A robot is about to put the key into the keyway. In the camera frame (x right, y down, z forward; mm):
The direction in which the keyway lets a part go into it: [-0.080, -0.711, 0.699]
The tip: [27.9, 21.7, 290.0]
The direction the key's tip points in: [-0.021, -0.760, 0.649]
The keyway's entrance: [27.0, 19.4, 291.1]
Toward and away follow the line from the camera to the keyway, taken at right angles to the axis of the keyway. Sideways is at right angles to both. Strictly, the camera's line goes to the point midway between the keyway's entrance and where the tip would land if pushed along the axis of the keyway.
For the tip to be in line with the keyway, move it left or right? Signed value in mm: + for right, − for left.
-0.5
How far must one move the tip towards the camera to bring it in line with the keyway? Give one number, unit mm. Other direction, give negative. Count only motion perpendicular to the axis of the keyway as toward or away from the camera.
1.0
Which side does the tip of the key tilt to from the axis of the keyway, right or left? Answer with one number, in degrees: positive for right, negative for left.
4
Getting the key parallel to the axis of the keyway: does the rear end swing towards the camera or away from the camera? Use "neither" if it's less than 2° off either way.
Towards
